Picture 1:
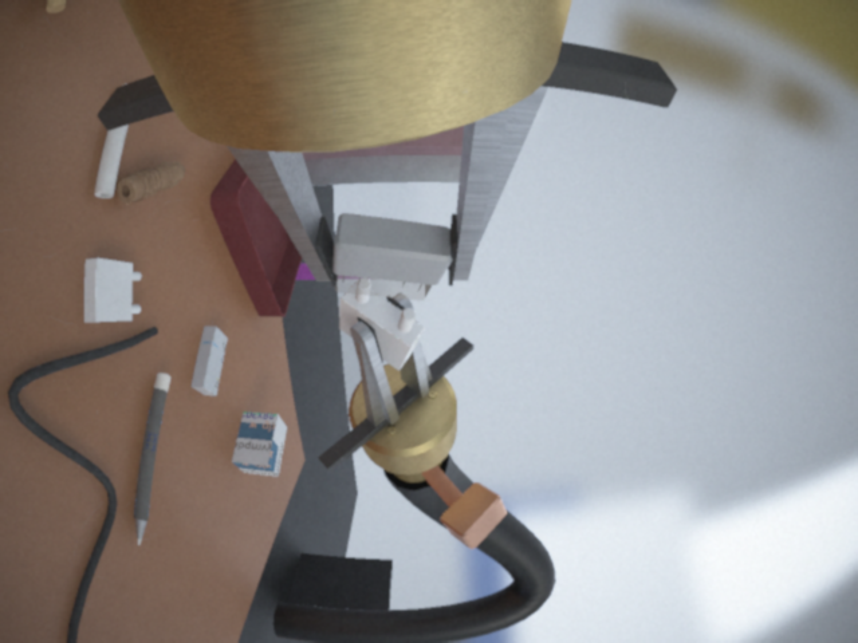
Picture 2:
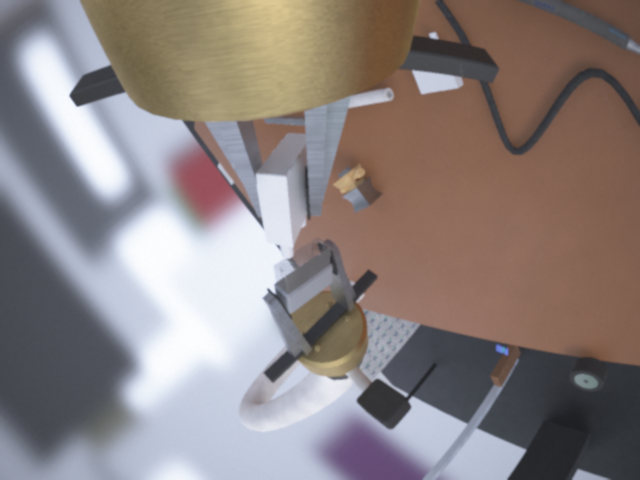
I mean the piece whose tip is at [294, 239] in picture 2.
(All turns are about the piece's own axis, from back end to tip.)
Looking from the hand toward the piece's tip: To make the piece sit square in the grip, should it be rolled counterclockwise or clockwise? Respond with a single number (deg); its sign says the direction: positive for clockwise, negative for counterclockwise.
-14

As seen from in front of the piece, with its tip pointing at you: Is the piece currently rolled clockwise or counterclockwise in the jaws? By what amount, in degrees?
14° counterclockwise

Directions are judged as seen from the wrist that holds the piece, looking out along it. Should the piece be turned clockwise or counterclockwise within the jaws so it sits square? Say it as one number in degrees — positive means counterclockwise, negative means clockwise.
14

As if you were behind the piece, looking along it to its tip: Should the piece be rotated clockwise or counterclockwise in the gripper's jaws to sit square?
counterclockwise
